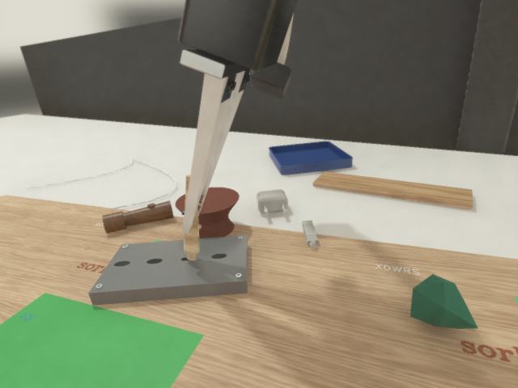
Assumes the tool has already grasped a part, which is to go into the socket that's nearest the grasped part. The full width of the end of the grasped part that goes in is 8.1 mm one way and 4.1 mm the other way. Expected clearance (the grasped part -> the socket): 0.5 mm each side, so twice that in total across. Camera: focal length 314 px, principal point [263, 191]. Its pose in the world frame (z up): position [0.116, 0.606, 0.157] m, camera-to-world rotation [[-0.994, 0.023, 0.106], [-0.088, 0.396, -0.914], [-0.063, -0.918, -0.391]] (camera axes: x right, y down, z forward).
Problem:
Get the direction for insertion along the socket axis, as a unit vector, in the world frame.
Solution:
[0.00, 0.00, -1.00]
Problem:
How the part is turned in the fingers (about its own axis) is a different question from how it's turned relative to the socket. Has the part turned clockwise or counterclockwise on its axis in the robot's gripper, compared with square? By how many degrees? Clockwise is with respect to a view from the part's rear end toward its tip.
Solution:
Can't tell exactly from this view: probably between 34° clockwise and 9° counterclockwise. A closer look or another angle would help.
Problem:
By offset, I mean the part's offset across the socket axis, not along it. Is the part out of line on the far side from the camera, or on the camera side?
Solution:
On the camera side, 3.3 mm.
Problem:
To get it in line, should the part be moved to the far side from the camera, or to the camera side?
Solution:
To the far side from the camera, 3.3 mm.
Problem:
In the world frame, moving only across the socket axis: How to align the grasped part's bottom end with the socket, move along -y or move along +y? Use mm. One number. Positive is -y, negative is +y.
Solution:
1.5
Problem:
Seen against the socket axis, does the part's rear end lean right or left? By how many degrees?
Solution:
right, 8°
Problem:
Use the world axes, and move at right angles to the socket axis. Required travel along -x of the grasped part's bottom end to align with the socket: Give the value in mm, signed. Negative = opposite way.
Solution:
-4.8
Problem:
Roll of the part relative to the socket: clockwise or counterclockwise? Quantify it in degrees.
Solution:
Hard to tell from this view: probably between 36° clockwise and 6° counterclockwise. A closer look or another angle would help.
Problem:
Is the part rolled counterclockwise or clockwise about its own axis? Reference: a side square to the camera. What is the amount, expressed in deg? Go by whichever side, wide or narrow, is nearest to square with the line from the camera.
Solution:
Hard to tell from this view: somewhere between 28° clockwise and 14° counterclockwise. I'd look again from closer, or from another side.
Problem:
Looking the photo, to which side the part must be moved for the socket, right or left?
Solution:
Left
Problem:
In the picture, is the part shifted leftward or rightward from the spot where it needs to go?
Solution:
It's shifted rightward.
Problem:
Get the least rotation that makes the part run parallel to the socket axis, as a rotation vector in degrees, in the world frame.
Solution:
[-3, 8, 0]
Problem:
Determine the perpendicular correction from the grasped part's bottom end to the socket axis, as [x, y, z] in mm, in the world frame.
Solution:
[4.8, -1.5, 0.0]
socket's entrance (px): [186, 258]
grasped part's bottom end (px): [191, 259]
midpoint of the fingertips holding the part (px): [188, 227]
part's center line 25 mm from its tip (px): [191, 231]
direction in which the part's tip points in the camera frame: [-0.07, 0.93, 0.36]
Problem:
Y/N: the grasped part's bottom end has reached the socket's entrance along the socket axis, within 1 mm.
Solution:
yes
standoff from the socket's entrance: 0.7 mm
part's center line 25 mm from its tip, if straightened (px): [186, 232]
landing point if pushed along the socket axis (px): [192, 259]
